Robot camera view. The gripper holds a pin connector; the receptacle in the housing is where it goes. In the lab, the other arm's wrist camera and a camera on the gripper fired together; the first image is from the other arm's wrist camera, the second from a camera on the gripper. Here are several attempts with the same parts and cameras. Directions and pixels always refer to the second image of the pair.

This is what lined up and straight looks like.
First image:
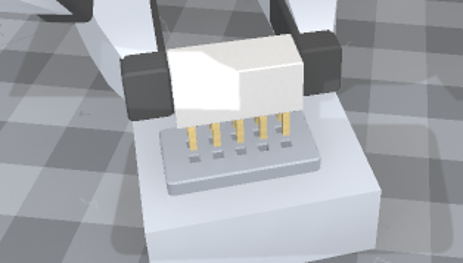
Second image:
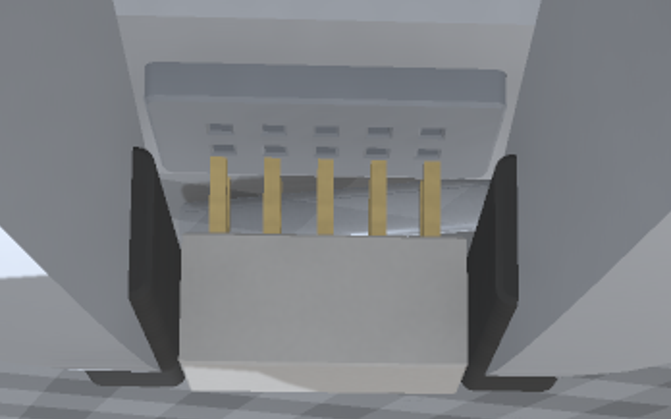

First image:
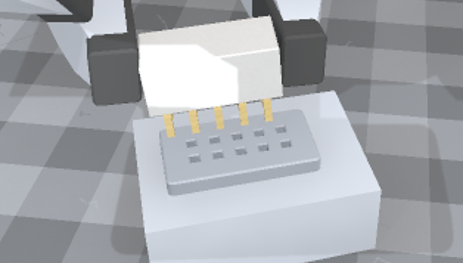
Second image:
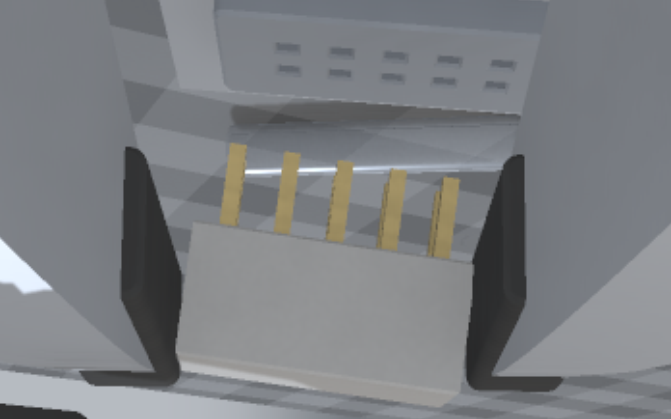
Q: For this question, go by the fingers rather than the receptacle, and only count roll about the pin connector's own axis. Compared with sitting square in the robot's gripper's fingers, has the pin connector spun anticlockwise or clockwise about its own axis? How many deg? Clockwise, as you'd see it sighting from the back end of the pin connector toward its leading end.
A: Clockwise, 4°
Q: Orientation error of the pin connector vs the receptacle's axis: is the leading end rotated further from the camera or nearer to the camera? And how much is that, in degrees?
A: Nearer, 3°
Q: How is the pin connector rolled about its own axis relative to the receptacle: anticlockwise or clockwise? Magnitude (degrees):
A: Clockwise, 4°
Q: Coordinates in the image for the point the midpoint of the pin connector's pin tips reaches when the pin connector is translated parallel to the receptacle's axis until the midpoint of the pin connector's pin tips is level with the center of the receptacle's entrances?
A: (349, 74)

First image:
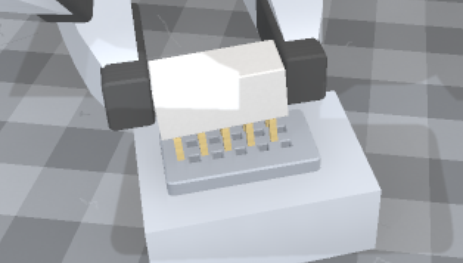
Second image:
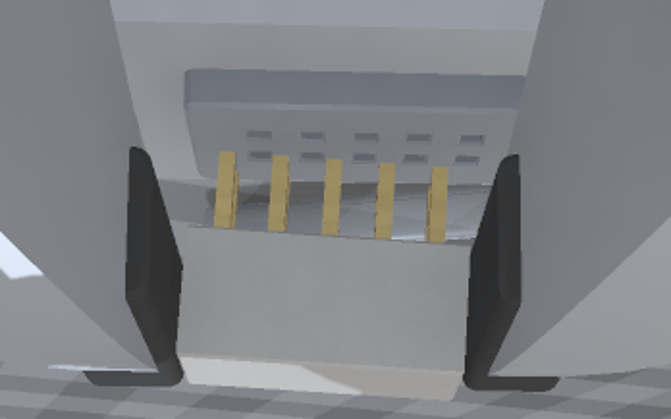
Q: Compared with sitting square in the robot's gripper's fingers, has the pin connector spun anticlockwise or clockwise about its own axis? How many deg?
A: 0°
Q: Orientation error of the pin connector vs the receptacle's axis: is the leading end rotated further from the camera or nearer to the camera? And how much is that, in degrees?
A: 0°
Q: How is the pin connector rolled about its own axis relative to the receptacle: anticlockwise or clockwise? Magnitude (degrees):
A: 0°
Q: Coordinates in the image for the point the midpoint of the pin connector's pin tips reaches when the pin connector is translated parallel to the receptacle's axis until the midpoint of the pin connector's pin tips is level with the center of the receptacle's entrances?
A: (334, 151)
